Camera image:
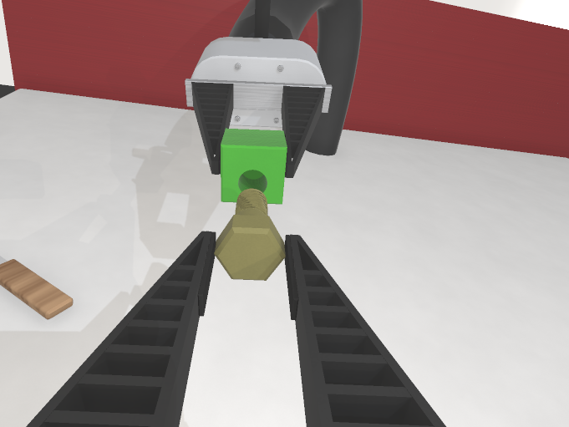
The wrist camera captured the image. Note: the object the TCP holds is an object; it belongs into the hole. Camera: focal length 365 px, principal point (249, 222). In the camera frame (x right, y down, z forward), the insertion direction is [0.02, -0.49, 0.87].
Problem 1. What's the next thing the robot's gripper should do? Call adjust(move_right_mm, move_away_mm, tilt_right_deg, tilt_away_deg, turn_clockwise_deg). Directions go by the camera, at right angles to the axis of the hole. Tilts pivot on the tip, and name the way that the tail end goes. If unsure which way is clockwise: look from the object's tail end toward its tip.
adjust(0.0, -0.1, 0, 0, 0)
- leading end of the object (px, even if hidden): (252, 201)
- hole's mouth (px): (252, 183)
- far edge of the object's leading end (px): (251, 214)
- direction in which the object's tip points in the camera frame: [0.02, -0.49, 0.87]
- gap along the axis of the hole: 0.0237 m
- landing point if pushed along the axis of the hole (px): (252, 183)
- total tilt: 0°
